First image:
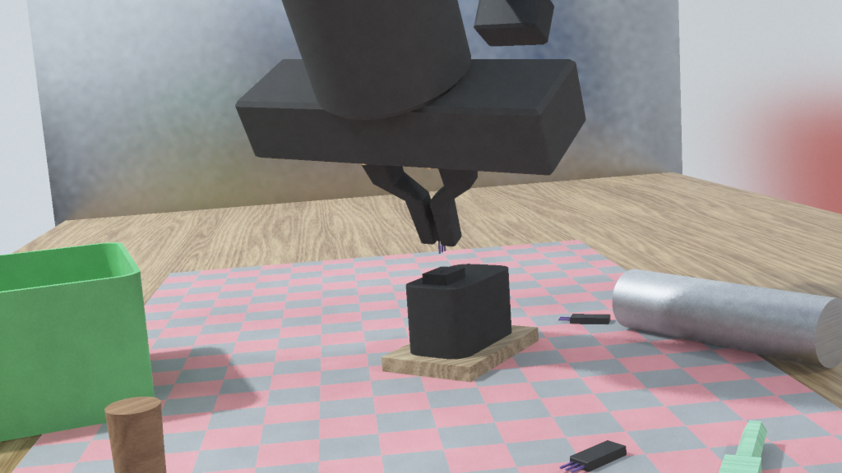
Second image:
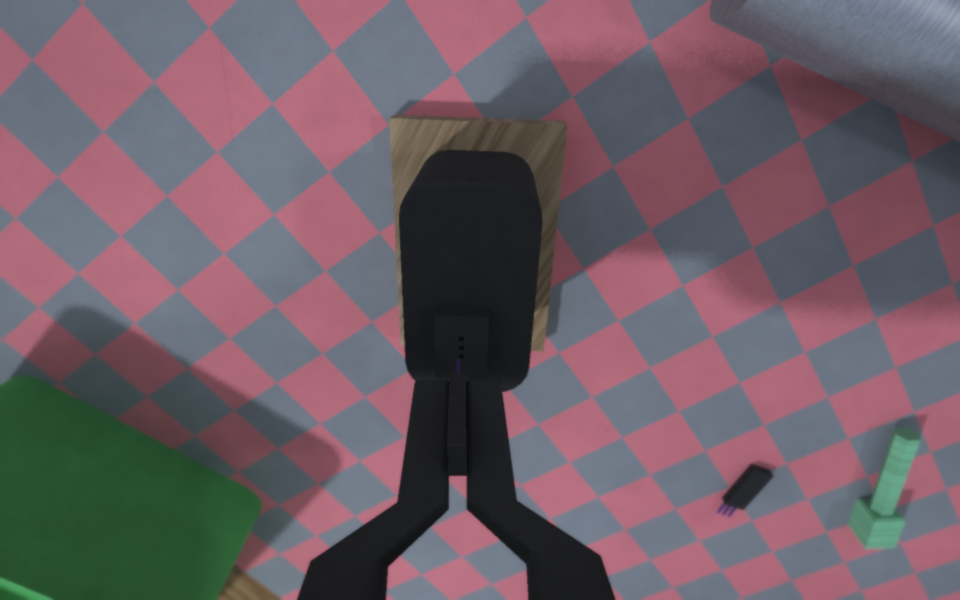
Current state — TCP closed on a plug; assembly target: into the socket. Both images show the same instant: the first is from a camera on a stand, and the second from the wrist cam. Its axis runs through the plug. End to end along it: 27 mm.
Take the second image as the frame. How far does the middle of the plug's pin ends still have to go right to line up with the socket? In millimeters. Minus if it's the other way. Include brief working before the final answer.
Leading end at (458, 369), socket at (461, 348)
Gap along the axis ≈ 9.0 mm
Pushed straight in, it lands at (461, 348)
Its miss has a component of 0.3 px left
Scale that way ≈ 4.04 px/mm
Offset = 0.3 / 4.04 = 0.1 mm
Answer: +0.1

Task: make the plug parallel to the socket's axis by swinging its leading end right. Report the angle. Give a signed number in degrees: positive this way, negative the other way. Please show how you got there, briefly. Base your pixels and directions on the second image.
Leading end at (458, 369)
20 mm back along its center line: (457, 432)
If it were straight, that would be at (451, 428)
The difference has a component of 6.8 px right
At about 5.05 px/mm, that's 6.8 / 5.05 = 1.3 mm
Its back end leans asin(1.3 / 20) = 4° that way, so its leading end points left
Answer: +4

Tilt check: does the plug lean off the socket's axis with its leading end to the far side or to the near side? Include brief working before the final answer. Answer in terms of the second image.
Leading end at (458, 369)
20 mm back along its center line: (457, 432)
If it were straight, that would be at (451, 428)
The difference has a component of 3.4 px to the far side
At about 3.87 px/mm, that's 3.4 / 3.87 = 0.9 mm
Its back end leans asin(0.9 / 20) = 3° that way, so its leading end points to the near side
Answer: near side

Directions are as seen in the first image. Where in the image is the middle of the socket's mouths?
(443, 270)

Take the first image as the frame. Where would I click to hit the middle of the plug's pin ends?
(442, 252)

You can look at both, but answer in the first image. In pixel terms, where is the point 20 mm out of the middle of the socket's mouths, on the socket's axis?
(440, 229)

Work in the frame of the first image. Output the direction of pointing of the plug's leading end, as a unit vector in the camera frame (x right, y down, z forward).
[0.04, 0.97, 0.24]

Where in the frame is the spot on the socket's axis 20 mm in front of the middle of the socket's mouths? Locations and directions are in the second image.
(454, 399)

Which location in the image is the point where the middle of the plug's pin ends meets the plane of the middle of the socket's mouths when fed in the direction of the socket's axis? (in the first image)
(443, 270)
